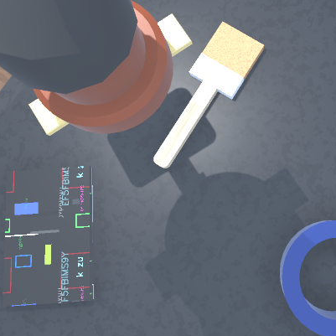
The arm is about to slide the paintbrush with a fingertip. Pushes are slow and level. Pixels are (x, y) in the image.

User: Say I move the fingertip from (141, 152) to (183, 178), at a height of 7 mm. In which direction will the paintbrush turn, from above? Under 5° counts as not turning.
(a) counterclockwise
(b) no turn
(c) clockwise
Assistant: a
